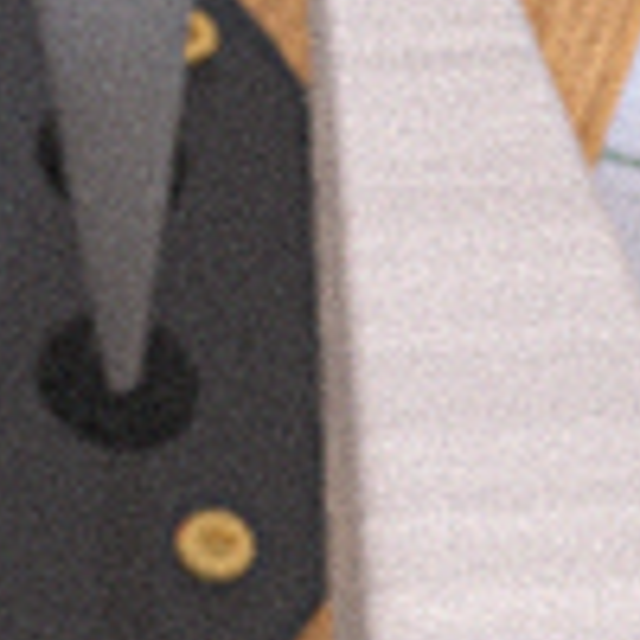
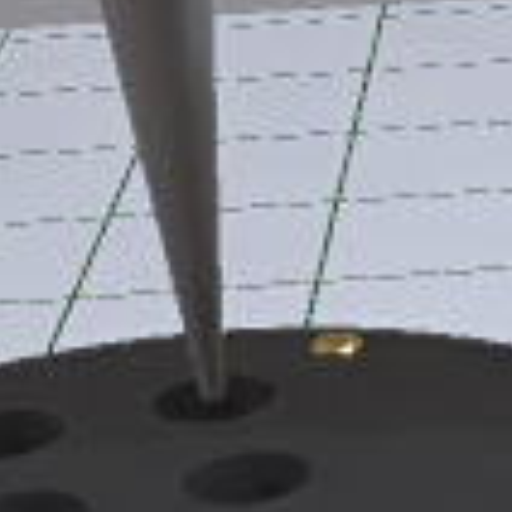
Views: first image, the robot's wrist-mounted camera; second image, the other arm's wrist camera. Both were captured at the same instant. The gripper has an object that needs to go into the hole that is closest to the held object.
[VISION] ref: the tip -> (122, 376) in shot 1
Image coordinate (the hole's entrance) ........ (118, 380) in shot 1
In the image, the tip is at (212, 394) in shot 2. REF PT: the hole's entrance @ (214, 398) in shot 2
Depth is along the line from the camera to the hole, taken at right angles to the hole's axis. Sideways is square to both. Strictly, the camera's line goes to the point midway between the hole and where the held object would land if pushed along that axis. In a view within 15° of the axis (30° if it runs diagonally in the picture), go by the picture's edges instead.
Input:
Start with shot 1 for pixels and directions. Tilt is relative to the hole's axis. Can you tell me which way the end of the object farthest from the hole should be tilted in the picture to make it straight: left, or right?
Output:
Right
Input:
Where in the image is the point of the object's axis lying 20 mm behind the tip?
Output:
(118, 185)
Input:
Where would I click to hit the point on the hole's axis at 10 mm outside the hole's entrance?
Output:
(159, 294)
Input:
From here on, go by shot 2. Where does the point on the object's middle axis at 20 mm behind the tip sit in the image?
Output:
(186, 208)
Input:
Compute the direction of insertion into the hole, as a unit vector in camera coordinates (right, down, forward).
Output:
[0.05, 0.91, 0.42]
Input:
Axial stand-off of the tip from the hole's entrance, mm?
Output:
0.4 mm
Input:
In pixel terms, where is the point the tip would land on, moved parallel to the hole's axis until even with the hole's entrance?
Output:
(213, 398)
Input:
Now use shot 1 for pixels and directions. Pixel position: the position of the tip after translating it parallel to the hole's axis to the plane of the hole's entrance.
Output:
(120, 380)
